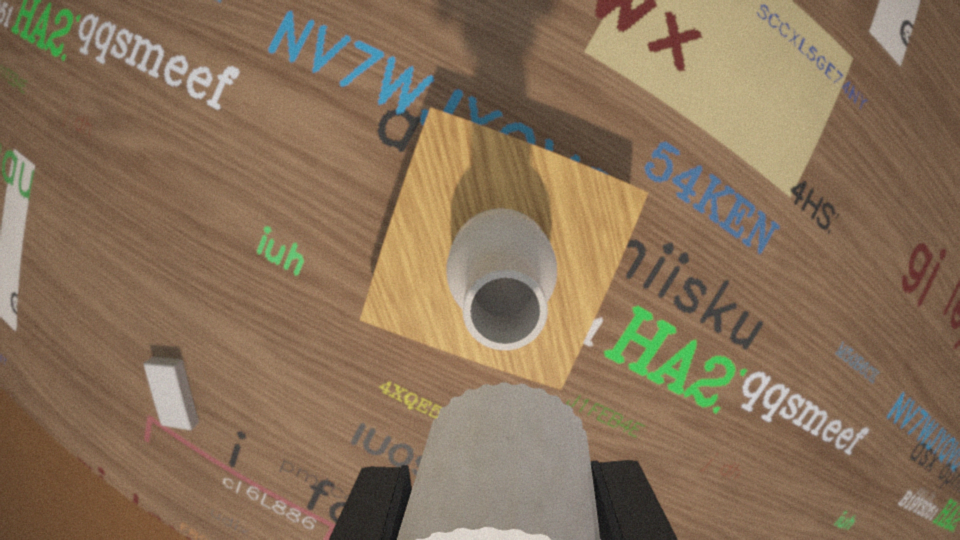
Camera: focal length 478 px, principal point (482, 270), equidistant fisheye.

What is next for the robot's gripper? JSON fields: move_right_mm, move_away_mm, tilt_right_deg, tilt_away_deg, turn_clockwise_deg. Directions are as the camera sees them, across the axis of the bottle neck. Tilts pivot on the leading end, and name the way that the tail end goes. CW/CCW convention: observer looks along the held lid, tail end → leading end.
{"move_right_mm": 1.2, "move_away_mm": -12.1, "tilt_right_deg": 5, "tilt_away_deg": -5, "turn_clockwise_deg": 0}

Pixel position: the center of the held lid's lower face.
(507, 448)

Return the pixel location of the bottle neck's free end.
(505, 311)

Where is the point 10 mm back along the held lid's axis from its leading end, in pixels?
(504, 490)

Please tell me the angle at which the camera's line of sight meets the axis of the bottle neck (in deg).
19

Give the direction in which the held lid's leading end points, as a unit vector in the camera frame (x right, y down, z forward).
[0.09, -0.33, 0.94]

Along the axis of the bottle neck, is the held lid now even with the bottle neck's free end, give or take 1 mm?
no

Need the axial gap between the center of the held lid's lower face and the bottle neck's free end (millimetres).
34

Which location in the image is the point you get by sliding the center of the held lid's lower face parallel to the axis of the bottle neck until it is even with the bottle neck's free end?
(503, 361)

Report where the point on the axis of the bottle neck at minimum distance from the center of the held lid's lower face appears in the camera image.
(511, 384)

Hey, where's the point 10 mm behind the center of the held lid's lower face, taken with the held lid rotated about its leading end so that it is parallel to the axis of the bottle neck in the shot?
(509, 486)
